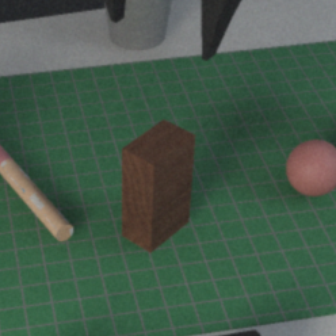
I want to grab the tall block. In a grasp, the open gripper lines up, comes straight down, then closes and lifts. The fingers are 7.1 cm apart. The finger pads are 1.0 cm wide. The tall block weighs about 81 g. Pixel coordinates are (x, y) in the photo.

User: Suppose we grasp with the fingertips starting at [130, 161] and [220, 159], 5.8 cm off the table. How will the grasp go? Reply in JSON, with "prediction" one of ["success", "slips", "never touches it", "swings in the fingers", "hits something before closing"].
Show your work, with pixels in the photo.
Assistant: Way in: clear.
The fingers overlap it by 3.1 cm from their tips.
They meet a corner or a slope.
That's too steep for friction to hold.
Answer: {"prediction": "slips"}
